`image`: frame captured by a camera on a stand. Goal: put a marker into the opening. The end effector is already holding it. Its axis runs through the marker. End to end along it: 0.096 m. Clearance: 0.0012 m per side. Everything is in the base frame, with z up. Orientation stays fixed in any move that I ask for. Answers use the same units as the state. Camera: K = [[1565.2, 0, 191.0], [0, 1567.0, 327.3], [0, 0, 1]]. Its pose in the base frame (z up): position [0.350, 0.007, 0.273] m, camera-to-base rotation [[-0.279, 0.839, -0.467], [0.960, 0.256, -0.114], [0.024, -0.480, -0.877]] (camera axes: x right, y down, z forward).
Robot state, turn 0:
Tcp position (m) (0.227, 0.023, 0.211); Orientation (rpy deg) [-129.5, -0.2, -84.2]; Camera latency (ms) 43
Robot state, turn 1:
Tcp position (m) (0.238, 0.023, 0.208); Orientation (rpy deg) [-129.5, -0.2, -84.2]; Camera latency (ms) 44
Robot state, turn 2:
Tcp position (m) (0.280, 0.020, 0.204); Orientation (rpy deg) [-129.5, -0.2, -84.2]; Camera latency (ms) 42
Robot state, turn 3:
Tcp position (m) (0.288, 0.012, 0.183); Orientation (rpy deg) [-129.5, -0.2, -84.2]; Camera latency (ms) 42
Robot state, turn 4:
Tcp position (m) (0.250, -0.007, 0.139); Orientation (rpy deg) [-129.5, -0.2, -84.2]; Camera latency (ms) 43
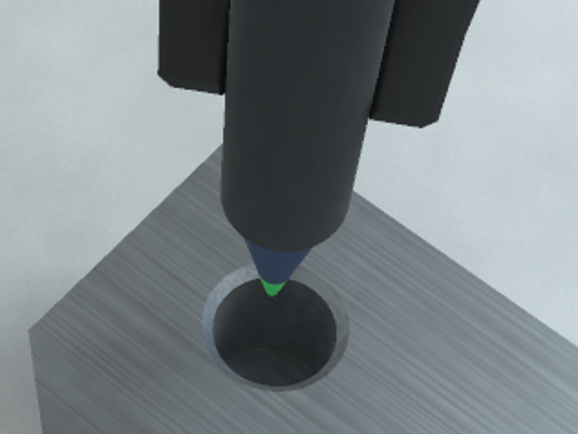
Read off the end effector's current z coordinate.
0.139 m
